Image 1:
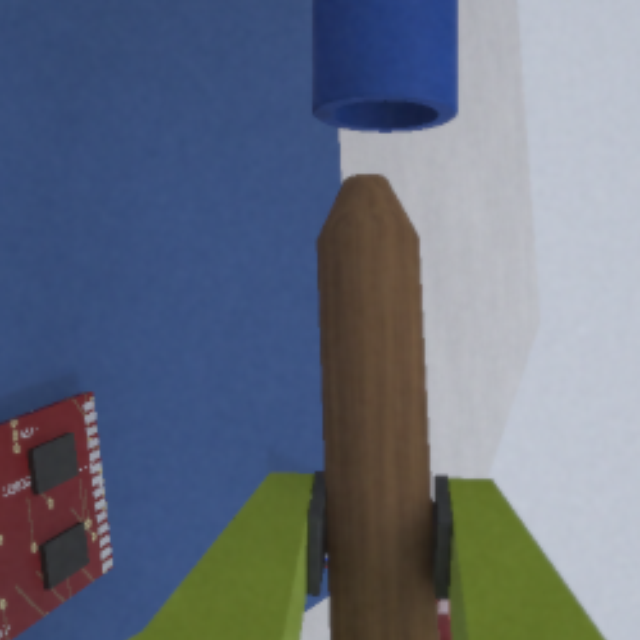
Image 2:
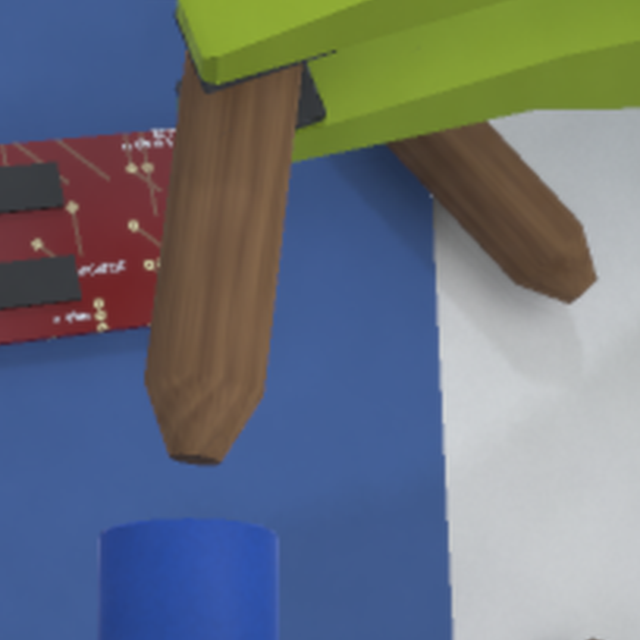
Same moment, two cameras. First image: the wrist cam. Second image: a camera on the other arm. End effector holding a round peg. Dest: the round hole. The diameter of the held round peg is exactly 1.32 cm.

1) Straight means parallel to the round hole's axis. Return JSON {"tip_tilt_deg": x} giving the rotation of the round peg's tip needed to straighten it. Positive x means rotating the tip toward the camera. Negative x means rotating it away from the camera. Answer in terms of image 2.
{"tip_tilt_deg": 2}
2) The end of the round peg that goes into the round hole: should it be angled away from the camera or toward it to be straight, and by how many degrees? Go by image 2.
Toward the camera, 2°
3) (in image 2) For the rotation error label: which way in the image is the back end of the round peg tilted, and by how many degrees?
Right, 7°
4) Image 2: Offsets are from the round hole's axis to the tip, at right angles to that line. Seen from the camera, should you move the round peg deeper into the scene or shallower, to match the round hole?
Shallower
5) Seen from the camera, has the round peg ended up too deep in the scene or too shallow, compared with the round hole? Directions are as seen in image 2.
Too deep
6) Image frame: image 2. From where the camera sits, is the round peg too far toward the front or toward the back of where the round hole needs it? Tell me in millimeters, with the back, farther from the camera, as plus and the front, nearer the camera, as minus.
+3 mm
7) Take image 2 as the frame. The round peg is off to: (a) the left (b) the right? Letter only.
b
